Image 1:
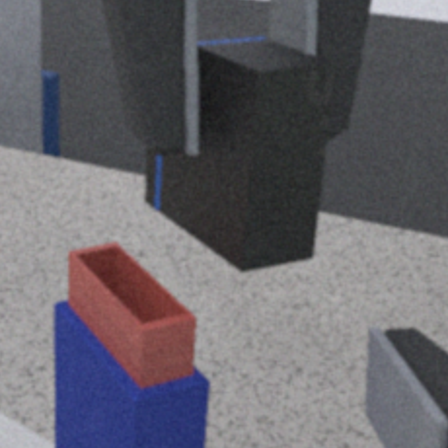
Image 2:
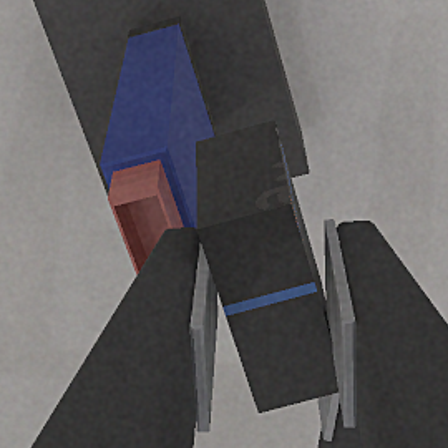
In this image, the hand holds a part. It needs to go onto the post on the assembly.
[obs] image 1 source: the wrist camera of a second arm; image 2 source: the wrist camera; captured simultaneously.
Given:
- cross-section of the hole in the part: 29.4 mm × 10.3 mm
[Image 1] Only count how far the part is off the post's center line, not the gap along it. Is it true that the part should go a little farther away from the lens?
No
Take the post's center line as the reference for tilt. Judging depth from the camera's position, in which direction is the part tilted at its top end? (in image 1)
Away from the camera's position
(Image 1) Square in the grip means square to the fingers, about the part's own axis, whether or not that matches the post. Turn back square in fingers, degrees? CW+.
+13°
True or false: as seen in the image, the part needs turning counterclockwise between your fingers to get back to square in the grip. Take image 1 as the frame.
False
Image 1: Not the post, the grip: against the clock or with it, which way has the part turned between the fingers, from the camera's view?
against
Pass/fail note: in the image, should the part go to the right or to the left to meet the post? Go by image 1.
To the left
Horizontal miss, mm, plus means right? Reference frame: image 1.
15 mm
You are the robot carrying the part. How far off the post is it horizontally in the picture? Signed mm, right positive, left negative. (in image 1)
+15 mm
